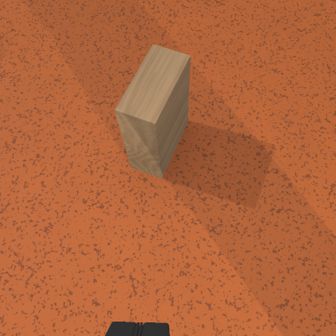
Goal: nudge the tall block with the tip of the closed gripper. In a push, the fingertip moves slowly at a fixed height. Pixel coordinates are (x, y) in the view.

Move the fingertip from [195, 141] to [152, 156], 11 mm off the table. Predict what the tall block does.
It slides, and turns clockwise by about 30° (seen from above).
